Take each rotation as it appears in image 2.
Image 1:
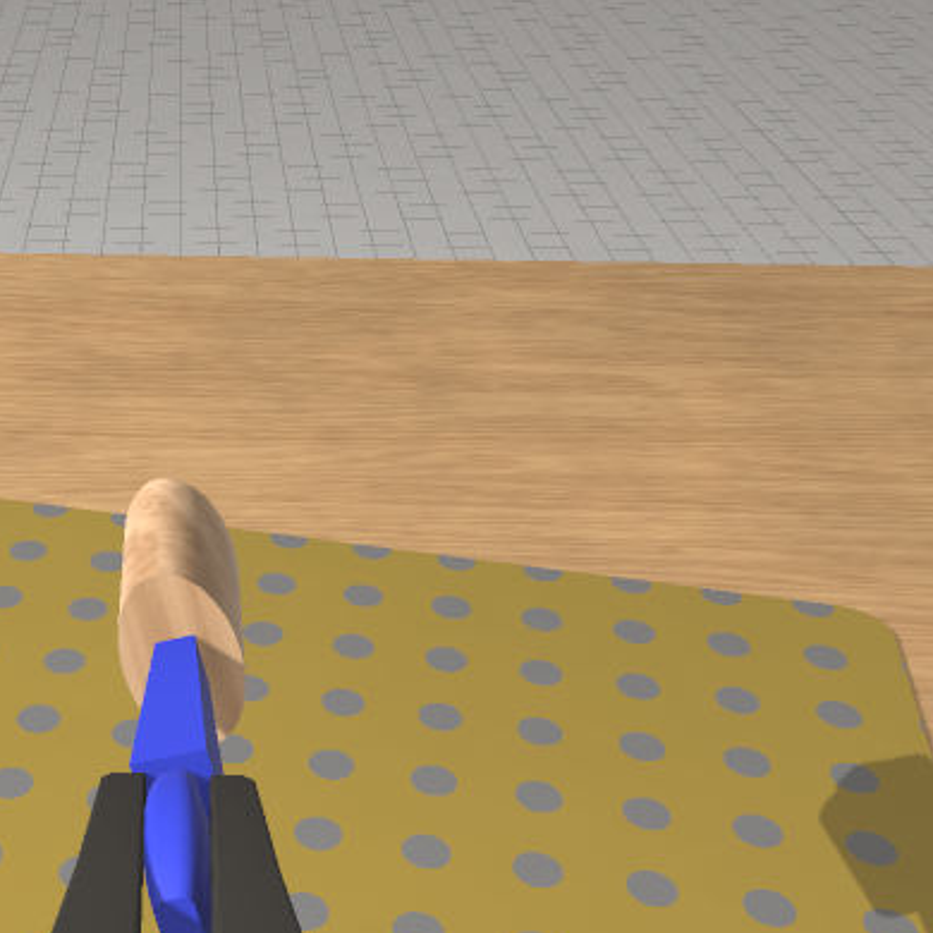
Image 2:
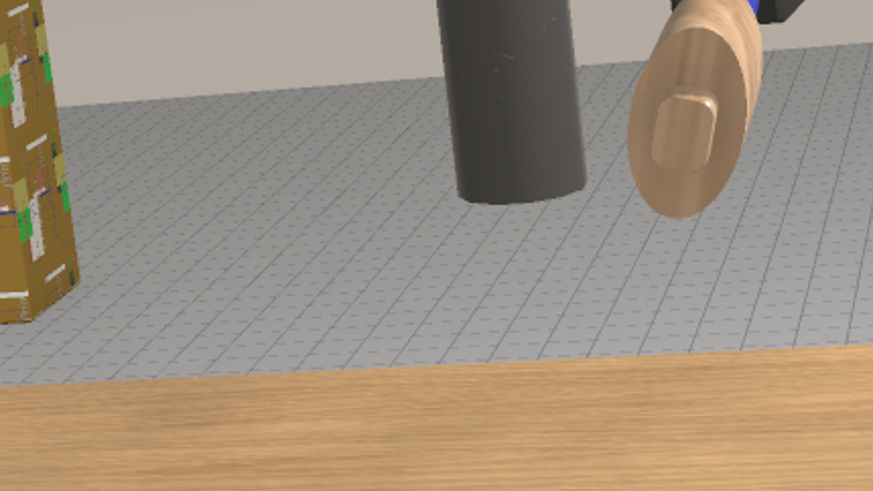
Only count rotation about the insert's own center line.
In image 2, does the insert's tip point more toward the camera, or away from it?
Toward
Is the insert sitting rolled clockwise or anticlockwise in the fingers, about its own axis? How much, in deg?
16° clockwise
